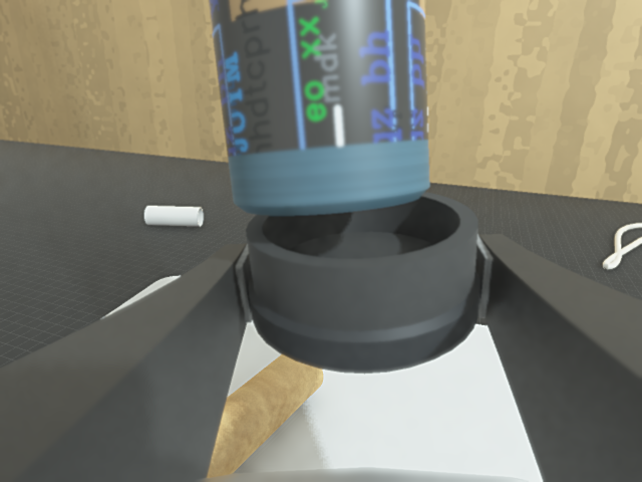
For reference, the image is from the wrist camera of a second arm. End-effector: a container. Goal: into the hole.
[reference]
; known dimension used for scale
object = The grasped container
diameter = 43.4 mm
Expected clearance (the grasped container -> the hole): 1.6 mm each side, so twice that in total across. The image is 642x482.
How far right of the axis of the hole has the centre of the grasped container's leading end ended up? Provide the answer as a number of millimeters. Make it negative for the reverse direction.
-6.2
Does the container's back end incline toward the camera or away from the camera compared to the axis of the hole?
away
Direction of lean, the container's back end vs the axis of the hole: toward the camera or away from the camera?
away
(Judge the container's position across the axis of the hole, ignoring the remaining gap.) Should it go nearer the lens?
No
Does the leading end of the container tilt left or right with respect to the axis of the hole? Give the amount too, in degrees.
1° right
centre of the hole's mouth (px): (358, 218)
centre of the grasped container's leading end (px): (331, 201)
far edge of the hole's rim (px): (355, 191)
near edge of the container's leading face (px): (328, 213)
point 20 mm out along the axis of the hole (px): (355, 133)
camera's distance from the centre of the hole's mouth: 10.2 cm
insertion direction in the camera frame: [0.07, 0.92, 0.38]
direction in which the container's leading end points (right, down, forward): [0.08, 0.98, 0.20]
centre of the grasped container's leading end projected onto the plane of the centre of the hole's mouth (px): (332, 225)
